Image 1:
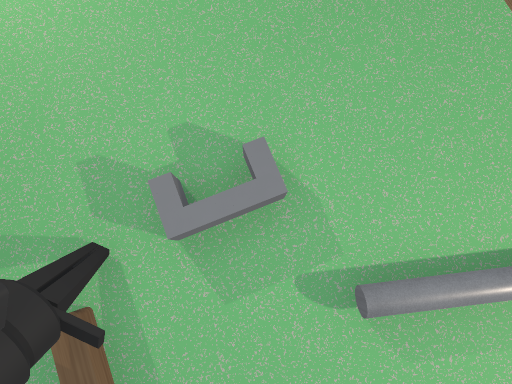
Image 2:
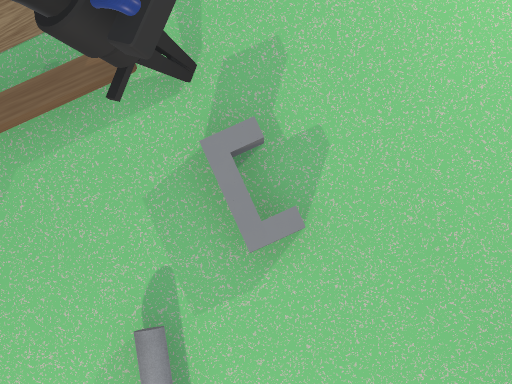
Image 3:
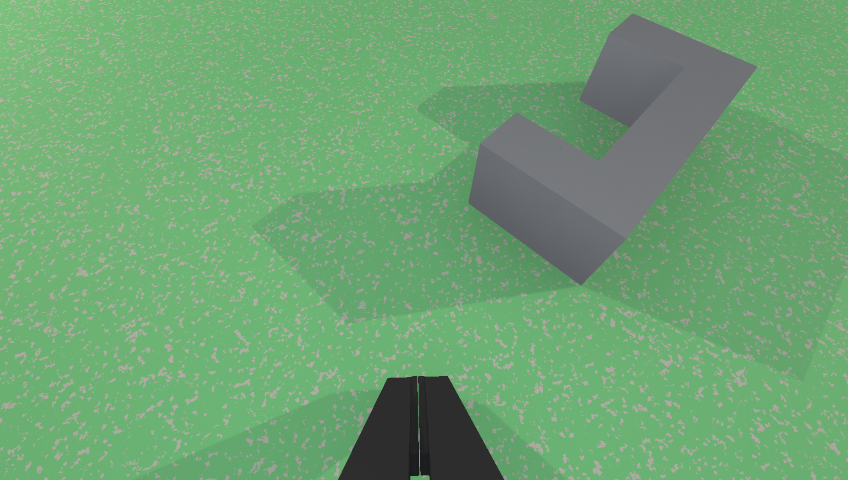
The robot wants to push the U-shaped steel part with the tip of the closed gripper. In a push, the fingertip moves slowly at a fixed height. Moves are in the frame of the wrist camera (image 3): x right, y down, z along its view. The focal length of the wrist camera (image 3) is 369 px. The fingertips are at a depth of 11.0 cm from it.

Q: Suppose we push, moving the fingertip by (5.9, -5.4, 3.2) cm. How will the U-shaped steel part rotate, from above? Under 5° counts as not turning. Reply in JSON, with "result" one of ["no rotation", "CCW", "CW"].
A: {"result": "no rotation"}
